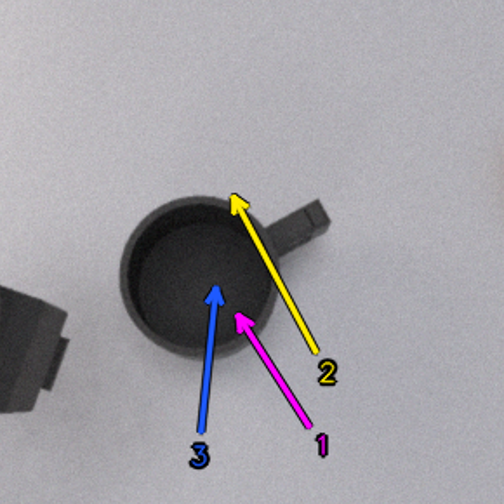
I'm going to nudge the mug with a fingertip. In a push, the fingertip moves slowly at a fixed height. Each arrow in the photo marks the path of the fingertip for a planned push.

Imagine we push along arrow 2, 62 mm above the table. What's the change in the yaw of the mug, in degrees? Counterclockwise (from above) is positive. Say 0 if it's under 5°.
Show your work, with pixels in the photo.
The push goes from [315, 351] to [233, 197].
In the photo, it goes mostly up.
The center of mass is at [214, 276]. Projected to the push's height, it's at [213, 271].
The push's line passes right of the center of mass.
Pushing up, right of the center of mass, turns it counterclockwise.
Answer: 47
